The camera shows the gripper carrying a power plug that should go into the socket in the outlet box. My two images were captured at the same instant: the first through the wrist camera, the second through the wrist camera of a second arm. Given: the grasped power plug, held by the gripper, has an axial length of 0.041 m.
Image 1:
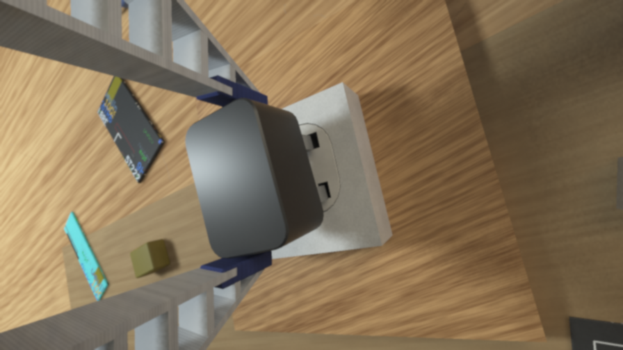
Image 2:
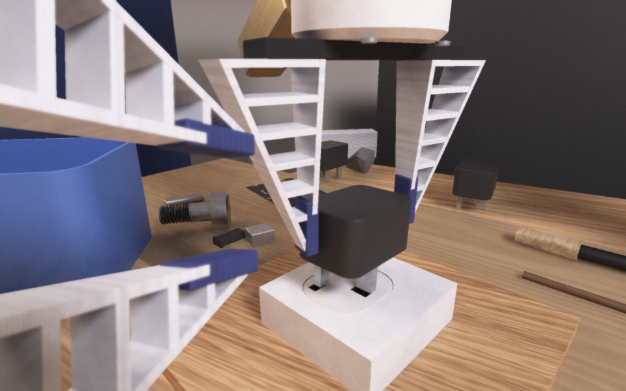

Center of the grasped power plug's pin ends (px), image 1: (297, 174)
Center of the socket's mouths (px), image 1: (300, 171)
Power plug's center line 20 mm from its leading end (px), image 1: (270, 177)
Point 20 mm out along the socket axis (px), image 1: (273, 170)
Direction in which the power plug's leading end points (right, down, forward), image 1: [0.46, -0.05, 0.89]
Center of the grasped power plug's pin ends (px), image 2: (352, 283)
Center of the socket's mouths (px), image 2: (348, 284)
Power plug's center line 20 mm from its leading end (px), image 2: (355, 243)
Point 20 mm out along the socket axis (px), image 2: (349, 246)
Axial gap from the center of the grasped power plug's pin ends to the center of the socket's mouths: 0.9 mm
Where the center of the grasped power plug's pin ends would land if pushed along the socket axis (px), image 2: (352, 284)
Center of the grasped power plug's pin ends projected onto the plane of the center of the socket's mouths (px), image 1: (298, 174)
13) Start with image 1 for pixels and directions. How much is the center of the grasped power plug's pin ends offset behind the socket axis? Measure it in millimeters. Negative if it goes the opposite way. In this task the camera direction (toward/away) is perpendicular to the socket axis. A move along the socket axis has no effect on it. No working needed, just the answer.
1.0
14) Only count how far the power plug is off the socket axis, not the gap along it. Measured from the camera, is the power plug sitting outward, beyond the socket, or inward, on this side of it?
Outward
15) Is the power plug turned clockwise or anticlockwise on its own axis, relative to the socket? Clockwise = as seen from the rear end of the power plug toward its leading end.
Anticlockwise
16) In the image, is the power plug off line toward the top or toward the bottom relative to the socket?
Toward the bottom
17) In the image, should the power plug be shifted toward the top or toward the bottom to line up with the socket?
Toward the top
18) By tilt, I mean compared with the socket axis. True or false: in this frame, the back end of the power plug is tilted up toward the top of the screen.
False
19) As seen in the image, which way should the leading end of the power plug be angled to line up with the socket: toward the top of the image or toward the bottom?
bottom
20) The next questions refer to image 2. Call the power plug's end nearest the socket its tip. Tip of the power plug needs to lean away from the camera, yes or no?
Yes
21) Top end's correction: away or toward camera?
toward
